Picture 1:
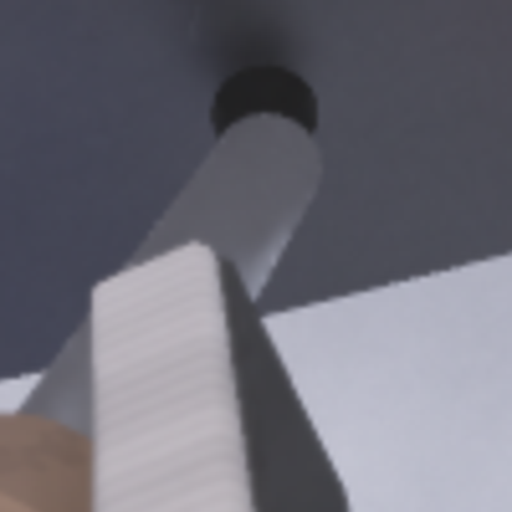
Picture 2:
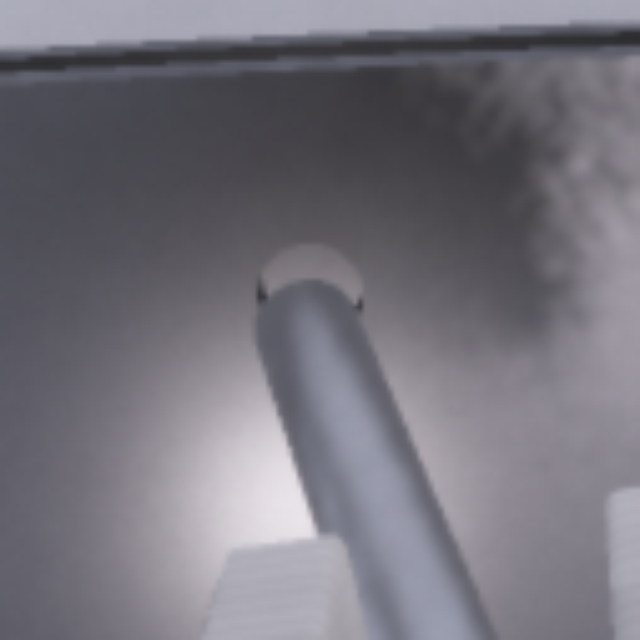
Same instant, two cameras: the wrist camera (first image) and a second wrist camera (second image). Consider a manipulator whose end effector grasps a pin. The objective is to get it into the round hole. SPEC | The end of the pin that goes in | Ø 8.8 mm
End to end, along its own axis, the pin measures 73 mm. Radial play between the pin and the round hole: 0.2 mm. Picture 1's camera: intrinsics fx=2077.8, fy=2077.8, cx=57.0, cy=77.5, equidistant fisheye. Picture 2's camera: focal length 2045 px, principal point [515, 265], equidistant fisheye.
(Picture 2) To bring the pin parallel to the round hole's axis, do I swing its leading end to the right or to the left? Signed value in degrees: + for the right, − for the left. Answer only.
12

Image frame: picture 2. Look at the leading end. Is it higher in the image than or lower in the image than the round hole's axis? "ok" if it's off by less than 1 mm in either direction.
ok

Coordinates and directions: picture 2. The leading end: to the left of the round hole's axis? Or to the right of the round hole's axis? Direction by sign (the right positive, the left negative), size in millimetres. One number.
0

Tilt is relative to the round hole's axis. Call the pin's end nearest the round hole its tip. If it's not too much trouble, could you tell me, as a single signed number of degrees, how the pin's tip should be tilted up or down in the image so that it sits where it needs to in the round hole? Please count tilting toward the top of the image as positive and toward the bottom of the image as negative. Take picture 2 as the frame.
-12°

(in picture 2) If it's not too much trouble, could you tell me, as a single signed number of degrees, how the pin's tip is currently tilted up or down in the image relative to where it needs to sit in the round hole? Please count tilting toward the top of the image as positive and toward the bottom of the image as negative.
+12°
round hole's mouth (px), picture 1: [264, 114]
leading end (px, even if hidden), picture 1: [269, 163]
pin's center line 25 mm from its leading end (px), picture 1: [197, 275]
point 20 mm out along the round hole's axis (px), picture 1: [276, 229]
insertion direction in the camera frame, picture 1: [0.04, -0.42, 0.90]
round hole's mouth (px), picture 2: [310, 296]
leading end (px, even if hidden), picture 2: [305, 324]
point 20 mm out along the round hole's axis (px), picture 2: [298, 361]
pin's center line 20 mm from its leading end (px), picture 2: [350, 447]
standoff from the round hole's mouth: 9 mm
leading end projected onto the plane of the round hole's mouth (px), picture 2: [310, 296]
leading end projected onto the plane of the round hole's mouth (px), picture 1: [264, 113]
